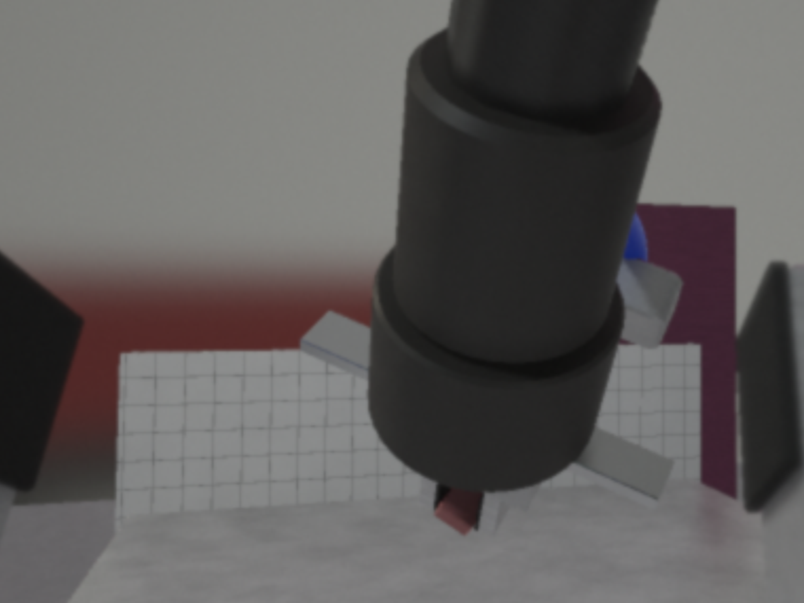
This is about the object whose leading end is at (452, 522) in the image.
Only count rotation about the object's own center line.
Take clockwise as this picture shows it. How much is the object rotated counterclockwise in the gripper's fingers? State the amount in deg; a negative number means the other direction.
-19

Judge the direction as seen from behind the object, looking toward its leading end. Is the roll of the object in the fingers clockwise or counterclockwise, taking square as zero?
counterclockwise

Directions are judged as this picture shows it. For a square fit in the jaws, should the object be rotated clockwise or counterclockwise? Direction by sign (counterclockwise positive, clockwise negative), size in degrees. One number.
19
